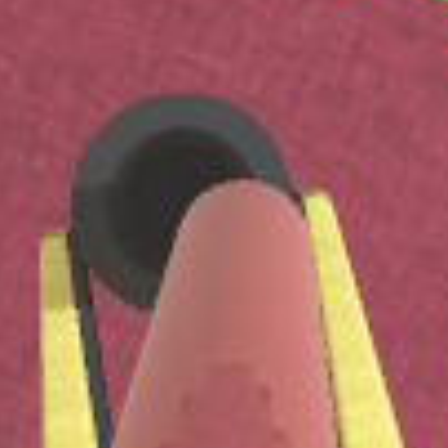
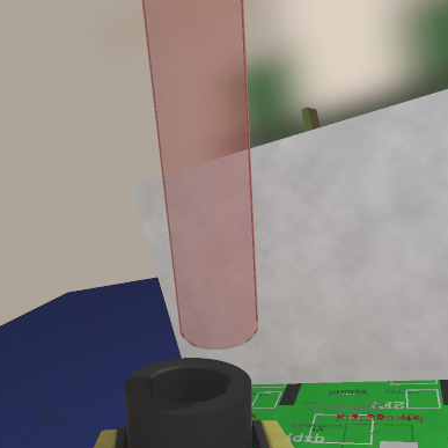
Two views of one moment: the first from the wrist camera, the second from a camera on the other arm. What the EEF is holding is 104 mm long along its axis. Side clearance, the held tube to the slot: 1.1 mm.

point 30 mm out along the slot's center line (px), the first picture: [179, 205]
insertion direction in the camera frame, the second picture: [0.03, 0.98, 0.20]
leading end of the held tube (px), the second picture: [219, 332]
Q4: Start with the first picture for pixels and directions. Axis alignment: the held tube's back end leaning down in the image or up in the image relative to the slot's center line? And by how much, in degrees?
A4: down, 9°
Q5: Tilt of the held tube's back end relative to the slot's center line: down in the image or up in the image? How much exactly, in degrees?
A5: down, 9°
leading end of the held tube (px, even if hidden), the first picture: [243, 246]
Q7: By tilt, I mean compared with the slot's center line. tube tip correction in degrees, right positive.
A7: -3
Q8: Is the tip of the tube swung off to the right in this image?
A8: Yes.
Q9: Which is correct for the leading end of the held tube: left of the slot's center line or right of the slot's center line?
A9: right
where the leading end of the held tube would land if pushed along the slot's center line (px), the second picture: [220, 392]
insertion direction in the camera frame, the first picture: [-0.01, 0.15, 0.99]
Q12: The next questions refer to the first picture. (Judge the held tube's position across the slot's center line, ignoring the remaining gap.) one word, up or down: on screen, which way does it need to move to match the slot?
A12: up
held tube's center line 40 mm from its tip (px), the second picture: [199, 89]
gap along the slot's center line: 11.7 mm
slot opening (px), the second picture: [187, 381]
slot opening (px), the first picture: [181, 203]
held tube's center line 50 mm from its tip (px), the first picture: [232, 374]
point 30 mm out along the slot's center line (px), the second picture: [182, 228]
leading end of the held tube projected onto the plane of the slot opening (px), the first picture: [240, 242]
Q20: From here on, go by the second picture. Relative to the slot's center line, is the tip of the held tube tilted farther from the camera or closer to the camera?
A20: farther
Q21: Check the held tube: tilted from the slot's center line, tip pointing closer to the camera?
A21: no
